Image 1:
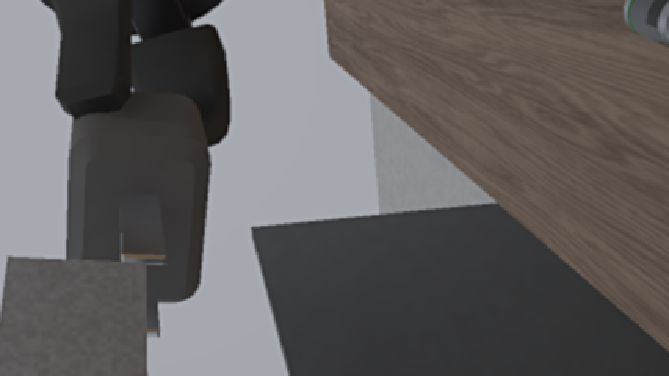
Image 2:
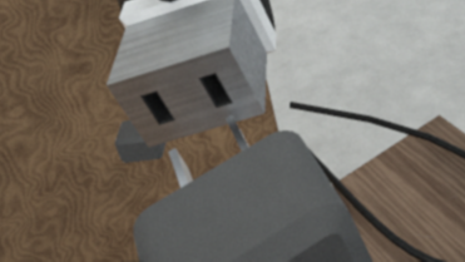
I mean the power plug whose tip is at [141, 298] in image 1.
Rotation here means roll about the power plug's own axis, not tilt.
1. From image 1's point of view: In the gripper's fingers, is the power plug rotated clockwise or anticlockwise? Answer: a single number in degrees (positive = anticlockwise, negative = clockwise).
-24.6
